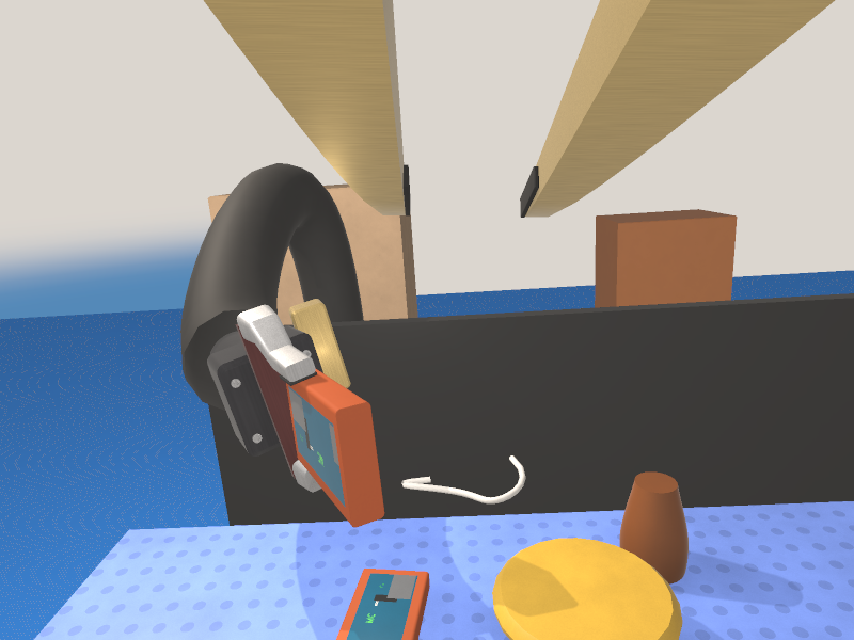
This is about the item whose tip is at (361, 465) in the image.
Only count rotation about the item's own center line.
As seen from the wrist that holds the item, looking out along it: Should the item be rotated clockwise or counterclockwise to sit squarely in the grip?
clockwise
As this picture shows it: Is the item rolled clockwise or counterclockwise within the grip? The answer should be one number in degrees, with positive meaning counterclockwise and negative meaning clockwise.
-10
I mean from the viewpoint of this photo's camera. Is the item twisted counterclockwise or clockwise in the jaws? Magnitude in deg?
clockwise, 10°
